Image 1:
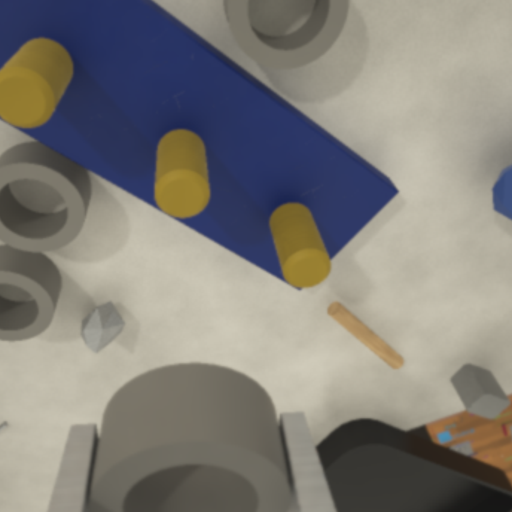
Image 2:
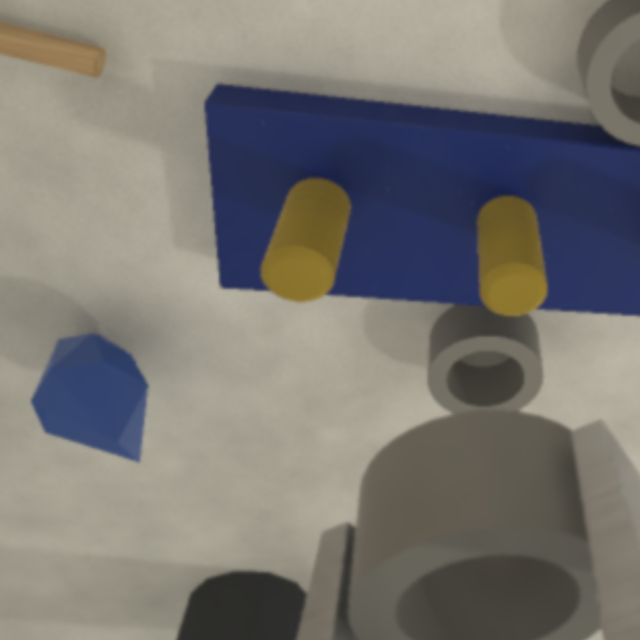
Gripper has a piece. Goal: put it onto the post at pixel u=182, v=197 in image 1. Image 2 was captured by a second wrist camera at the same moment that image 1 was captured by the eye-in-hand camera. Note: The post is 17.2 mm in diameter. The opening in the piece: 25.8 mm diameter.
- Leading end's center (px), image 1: x=190, y=424
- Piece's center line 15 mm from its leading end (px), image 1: x=191, y=488
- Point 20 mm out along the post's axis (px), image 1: x=183, y=233
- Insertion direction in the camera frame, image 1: [-0.09, -0.54, 0.84]
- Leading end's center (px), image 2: x=481, y=488
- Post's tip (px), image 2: x=514, y=295
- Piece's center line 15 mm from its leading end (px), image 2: x=487, y=580
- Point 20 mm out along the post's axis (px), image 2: x=519, y=351
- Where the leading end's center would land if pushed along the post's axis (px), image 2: x=474, y=242
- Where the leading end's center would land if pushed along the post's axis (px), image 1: x=185, y=248
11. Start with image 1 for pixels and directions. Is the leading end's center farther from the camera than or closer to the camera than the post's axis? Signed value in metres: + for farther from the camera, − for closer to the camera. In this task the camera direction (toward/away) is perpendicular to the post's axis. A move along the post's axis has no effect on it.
0.0191
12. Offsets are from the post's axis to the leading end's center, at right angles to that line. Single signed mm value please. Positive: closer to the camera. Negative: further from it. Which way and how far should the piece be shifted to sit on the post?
19.1
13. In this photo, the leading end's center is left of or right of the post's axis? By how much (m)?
Right, 0.0006 m
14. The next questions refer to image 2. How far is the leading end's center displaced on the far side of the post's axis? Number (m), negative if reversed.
-0.0170
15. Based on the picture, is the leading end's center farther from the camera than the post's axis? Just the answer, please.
No
